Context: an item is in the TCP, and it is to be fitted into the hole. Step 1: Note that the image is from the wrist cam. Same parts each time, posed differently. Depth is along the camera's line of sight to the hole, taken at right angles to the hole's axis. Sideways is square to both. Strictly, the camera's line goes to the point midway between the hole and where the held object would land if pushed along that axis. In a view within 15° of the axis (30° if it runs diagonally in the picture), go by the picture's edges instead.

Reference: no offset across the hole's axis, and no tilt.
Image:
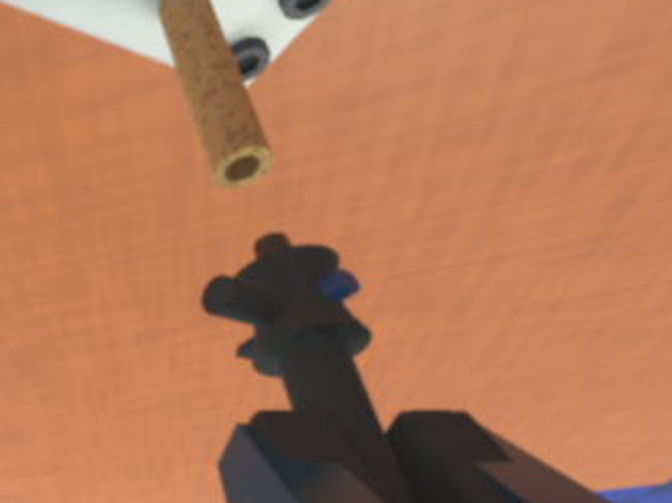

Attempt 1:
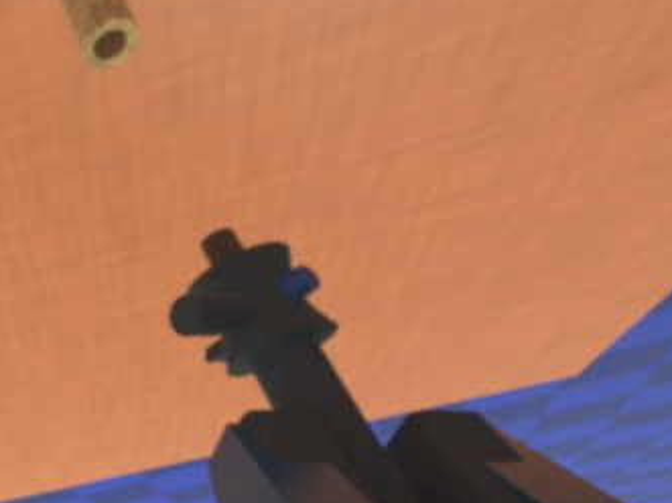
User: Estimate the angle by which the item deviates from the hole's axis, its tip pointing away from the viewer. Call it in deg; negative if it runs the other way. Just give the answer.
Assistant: -6.7

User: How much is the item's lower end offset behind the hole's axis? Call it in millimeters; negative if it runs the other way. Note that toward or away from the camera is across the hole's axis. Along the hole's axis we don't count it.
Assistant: 8

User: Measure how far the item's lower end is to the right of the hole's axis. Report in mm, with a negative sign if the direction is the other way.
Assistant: 2

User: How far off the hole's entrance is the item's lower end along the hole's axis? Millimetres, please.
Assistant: 25 mm

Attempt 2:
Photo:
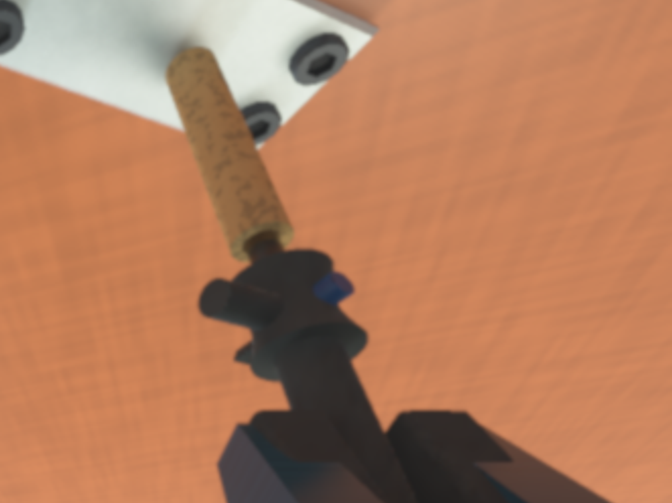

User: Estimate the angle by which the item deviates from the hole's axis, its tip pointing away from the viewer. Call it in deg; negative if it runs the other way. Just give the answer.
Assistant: 0.0

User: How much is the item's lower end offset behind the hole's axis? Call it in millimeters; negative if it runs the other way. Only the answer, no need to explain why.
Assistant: 0

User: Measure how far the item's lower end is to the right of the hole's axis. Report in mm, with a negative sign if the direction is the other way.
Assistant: 0

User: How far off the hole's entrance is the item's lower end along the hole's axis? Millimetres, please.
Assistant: 1 mm

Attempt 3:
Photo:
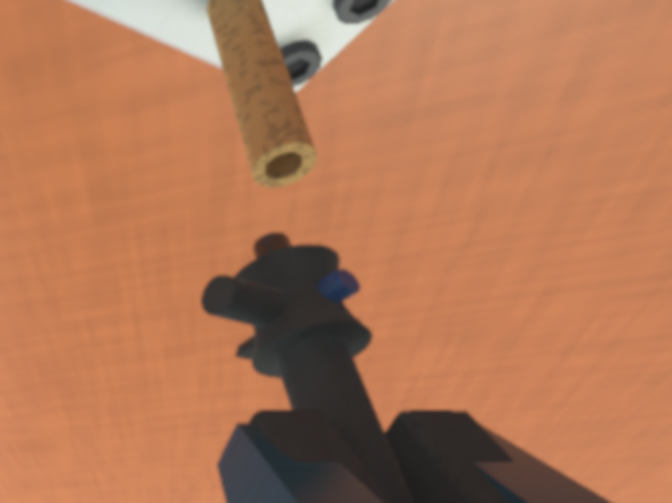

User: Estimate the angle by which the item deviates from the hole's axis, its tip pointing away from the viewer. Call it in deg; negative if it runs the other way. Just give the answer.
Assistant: -3.4

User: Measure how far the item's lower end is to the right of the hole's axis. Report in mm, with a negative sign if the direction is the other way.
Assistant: -3

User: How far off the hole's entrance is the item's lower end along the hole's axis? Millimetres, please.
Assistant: 10 mm

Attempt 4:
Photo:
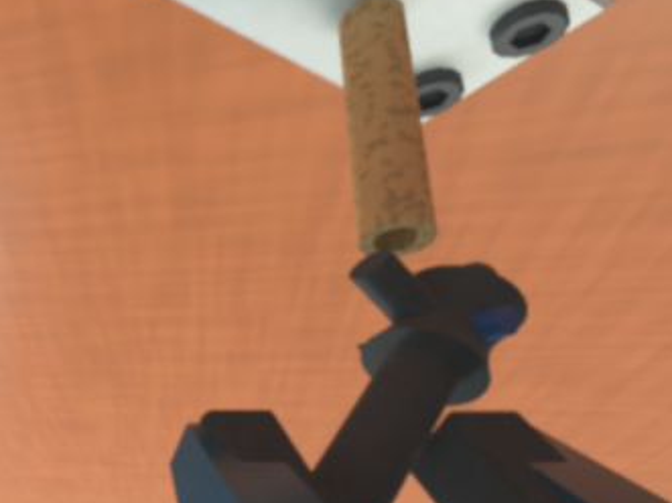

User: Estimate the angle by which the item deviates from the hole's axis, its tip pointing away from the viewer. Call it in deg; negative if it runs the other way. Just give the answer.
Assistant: 20.1

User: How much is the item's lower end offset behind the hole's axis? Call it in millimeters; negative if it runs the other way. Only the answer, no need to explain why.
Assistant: 8

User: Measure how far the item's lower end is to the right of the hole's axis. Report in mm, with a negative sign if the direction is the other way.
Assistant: 6

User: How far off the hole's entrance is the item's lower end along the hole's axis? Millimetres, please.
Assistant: 1 mm

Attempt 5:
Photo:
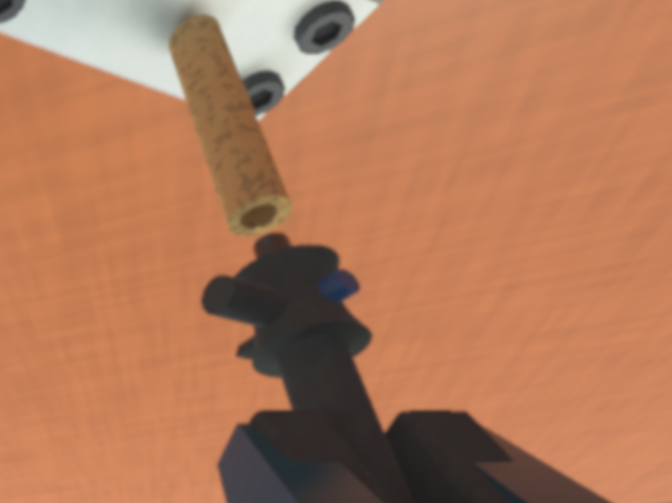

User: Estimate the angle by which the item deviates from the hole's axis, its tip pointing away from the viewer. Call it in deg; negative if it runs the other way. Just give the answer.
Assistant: 0.0

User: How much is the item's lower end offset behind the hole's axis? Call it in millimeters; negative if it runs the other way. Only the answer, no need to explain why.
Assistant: 0

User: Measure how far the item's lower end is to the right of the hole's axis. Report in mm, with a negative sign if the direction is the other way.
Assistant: 0

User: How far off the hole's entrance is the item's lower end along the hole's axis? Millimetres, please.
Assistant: 4 mm

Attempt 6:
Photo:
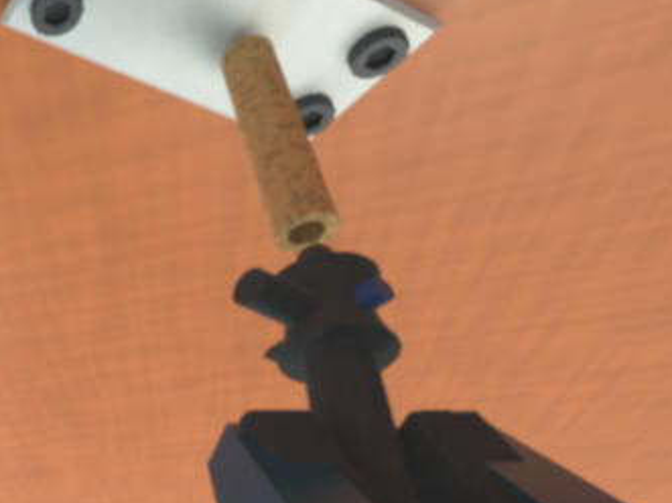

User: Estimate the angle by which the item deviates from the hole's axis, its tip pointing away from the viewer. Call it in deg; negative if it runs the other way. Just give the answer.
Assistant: 6.3

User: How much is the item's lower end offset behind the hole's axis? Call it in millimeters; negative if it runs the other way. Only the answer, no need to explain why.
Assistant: 0

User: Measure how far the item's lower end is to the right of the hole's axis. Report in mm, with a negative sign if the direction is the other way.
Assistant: 0

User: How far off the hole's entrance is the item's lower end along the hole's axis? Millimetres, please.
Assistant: 3 mm

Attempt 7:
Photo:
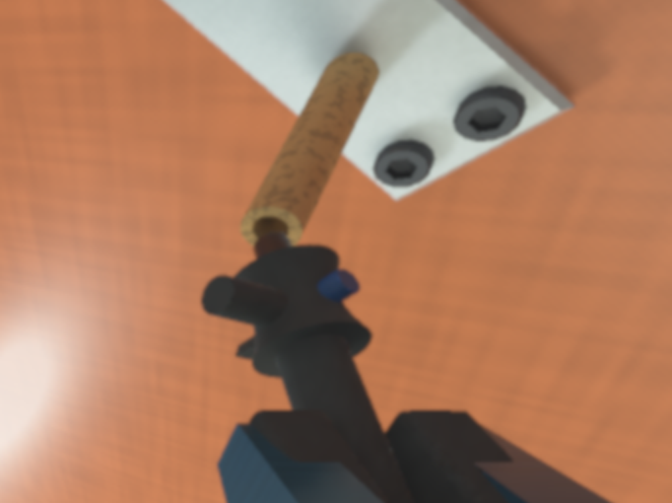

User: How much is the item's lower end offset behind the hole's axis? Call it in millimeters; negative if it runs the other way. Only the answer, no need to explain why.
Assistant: -3

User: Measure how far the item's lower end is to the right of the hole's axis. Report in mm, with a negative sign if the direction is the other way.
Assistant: 1

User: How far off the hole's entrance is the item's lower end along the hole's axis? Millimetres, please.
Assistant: 5 mm
